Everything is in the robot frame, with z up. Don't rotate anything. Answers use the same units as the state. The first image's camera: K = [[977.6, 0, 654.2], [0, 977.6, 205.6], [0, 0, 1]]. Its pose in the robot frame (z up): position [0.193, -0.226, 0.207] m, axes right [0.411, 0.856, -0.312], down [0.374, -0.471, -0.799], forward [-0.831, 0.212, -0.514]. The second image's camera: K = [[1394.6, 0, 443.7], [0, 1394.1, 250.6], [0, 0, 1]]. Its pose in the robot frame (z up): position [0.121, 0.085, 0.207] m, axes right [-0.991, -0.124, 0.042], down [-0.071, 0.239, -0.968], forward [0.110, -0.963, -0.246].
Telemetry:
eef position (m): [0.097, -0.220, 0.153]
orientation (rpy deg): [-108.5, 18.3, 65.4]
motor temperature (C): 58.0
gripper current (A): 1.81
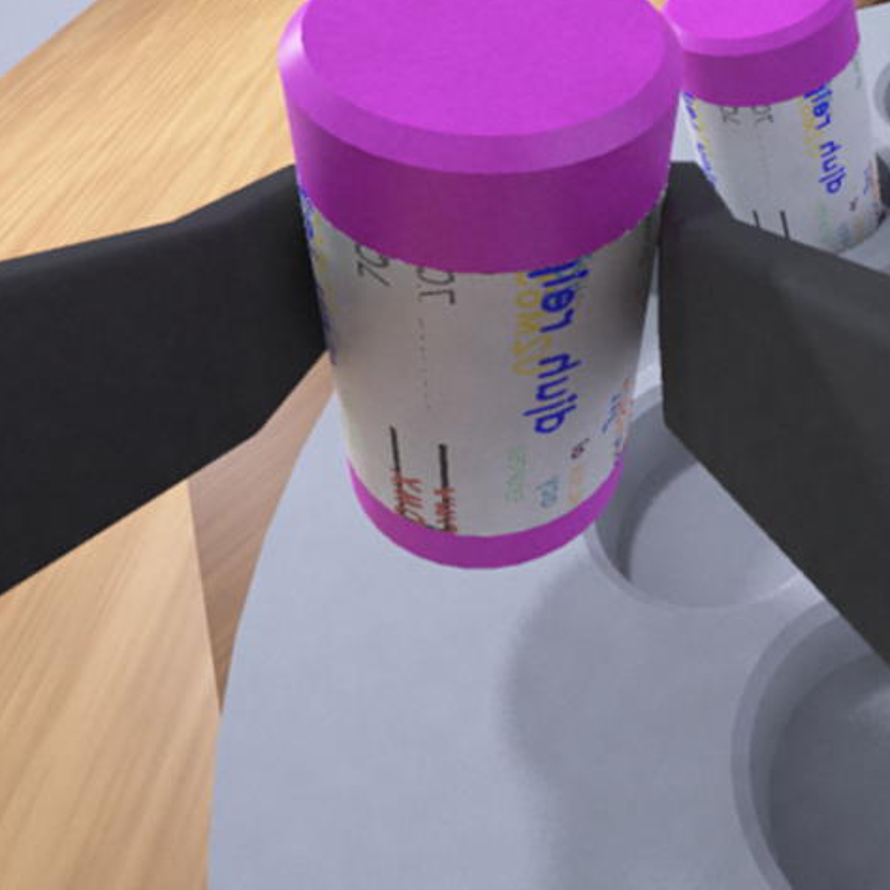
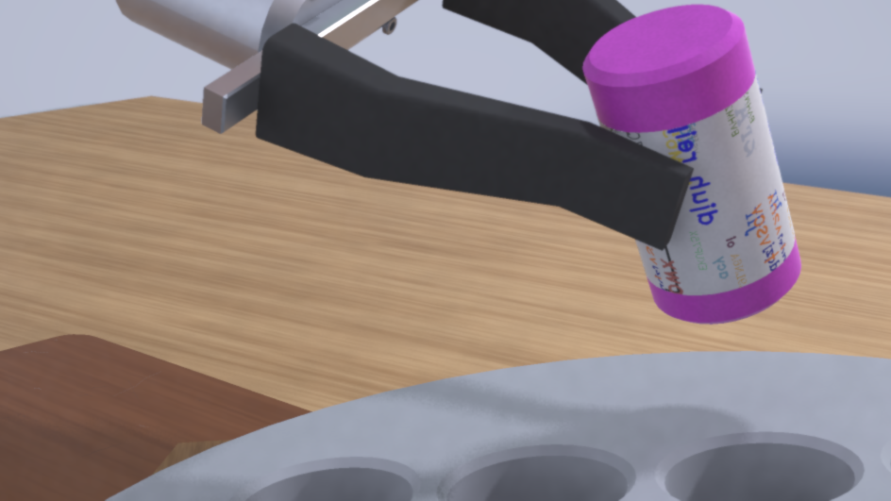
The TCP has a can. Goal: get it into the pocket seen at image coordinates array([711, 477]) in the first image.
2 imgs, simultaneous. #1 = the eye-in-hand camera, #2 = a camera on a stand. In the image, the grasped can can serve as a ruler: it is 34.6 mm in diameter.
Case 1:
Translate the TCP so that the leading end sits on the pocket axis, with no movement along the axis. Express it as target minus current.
[-0.002, 0.027, 0.000]
